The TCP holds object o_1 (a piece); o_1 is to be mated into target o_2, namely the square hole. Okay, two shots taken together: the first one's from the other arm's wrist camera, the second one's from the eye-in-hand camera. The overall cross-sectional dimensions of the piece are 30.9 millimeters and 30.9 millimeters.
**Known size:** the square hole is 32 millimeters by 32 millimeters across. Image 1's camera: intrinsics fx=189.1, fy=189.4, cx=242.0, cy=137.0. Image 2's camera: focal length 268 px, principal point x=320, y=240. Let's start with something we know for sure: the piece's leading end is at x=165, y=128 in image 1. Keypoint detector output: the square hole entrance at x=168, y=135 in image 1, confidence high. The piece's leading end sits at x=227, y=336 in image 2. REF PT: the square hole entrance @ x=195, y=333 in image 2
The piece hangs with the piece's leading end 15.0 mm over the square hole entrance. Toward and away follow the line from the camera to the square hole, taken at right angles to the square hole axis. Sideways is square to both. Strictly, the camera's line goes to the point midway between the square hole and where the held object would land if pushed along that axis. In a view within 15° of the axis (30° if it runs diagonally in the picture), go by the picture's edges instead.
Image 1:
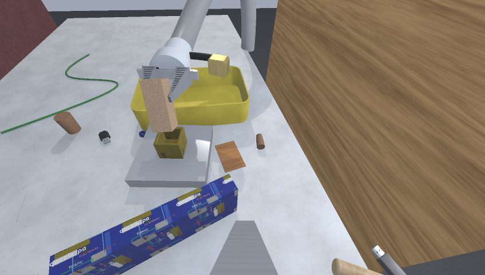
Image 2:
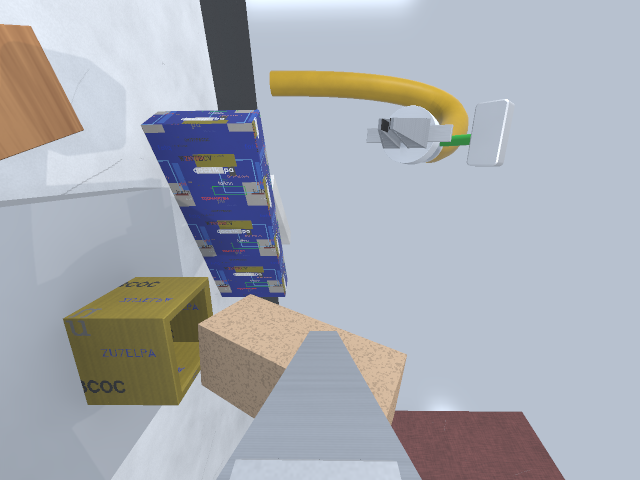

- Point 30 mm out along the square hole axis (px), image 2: x=259, y=333
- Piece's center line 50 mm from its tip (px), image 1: x=158, y=97
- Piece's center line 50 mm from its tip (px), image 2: x=321, y=382
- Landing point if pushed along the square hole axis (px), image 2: x=196, y=336

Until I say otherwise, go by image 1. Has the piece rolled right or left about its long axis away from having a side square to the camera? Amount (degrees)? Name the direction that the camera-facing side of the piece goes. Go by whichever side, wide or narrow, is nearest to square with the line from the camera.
Left, 23°
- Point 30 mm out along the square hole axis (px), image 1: x=164, y=122

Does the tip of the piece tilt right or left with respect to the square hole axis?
Left
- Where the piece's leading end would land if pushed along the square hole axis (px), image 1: x=168, y=135

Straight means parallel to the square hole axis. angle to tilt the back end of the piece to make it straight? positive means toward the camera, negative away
+27°

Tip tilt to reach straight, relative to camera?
27° away from the camera.
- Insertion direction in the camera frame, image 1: [-0.05, 0.66, 0.75]
